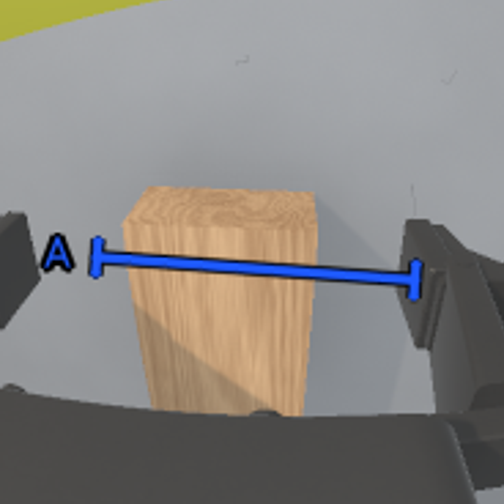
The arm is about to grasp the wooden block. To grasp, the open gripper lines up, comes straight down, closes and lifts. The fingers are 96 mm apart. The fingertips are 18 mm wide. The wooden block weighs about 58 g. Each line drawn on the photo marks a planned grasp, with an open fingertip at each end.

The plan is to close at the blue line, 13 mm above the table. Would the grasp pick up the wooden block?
Yes
